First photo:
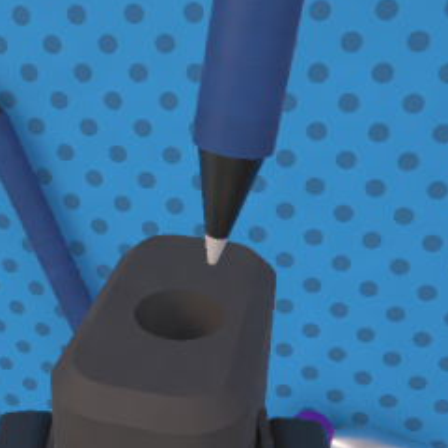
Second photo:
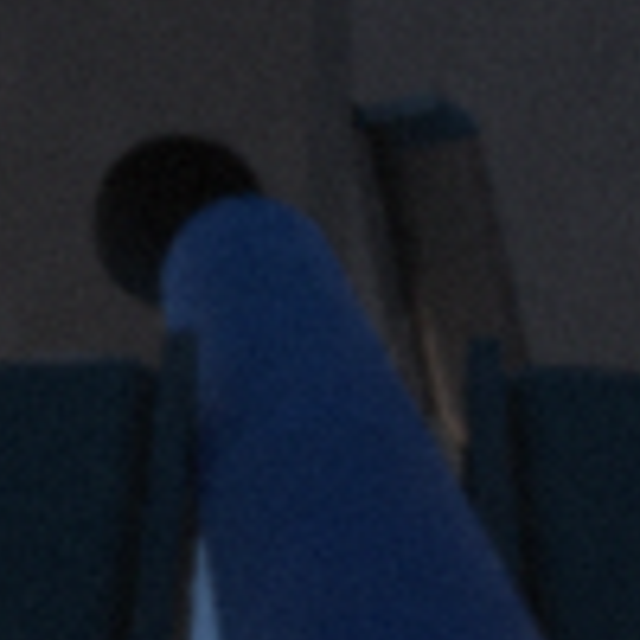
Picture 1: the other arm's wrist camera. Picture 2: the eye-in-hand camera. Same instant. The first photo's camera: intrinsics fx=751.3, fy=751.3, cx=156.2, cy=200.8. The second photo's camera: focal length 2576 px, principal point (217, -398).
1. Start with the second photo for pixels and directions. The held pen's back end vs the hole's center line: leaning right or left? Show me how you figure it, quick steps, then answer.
Leading end at (234, 237)
50 mm back along its center line: (320, 492)
If it were straight, that would be at (174, 616)
The difference has a component of 145.2 px right
At about 29.11 px/mm, that's 145.2 / 29.11 = 5.0 mm
Its back end leans asin(5.0 / 50) = 6° that way, so its leading end points left
Answer: Right

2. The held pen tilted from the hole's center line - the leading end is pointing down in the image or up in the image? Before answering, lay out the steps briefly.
Leading end at (234, 237)
50 mm back along its center line: (320, 492)
If it were straight, that would be at (174, 616)
The difference has a component of 122.0 px up in the image
At about 28.97 px/mm, that's 122.0 / 28.97 = 4.2 mm
Its back end leans asin(4.2 / 50) = 5° that way, so its leading end points down in the image
Answer: Down
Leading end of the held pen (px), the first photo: (212, 262)
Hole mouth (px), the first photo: (179, 313)
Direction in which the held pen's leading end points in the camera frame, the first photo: [-0.13, 0.92, 0.37]
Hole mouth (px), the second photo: (181, 222)
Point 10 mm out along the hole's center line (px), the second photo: (169, 271)
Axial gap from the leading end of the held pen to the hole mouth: 6.5 mm
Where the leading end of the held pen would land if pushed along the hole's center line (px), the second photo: (238, 207)
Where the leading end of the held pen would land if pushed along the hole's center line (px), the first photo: (209, 313)

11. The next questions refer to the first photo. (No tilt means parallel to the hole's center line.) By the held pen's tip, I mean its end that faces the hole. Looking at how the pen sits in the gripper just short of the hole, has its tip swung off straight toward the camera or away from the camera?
Its tip has swung 4° toward the camera.

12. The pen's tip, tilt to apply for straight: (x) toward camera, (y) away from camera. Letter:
y
